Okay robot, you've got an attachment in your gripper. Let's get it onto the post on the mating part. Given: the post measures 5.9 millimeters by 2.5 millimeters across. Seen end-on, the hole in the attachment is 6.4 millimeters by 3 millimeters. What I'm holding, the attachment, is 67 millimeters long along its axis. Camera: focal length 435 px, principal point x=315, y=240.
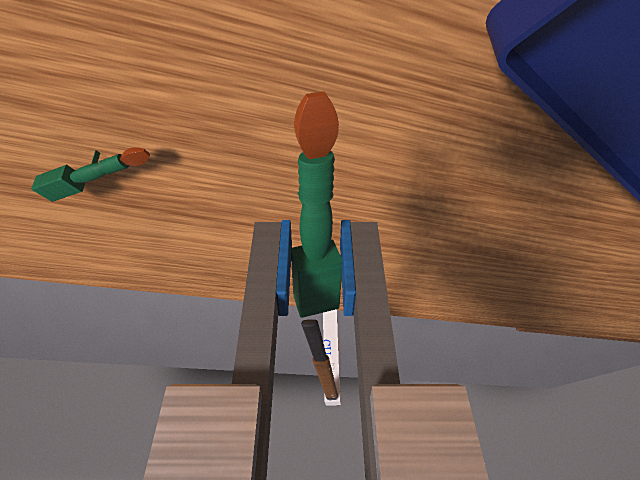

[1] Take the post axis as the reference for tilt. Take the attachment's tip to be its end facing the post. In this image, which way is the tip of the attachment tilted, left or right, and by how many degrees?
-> Left, 8 degrees
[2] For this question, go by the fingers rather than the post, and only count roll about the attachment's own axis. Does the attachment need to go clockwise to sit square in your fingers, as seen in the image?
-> Yes
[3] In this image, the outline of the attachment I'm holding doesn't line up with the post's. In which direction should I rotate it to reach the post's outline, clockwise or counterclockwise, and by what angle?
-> Clockwise, 16°.
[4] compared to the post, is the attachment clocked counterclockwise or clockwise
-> counterclockwise
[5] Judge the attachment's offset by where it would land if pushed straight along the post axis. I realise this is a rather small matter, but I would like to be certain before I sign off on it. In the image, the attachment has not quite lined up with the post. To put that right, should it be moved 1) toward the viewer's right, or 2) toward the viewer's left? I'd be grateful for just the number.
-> 2
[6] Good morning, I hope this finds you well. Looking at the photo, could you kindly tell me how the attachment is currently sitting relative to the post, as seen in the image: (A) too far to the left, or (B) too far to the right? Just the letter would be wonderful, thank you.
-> B
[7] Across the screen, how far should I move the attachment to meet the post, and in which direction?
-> 3.8 mm to the left
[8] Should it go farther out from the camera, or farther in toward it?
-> Farther out from the camera, 1.2 mm.
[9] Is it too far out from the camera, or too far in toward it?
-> Too far in toward the camera, 1.2 mm.
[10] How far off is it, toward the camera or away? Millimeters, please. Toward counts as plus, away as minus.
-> +1.2 mm
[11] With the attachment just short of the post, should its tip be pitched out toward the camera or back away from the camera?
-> Back away from the camera
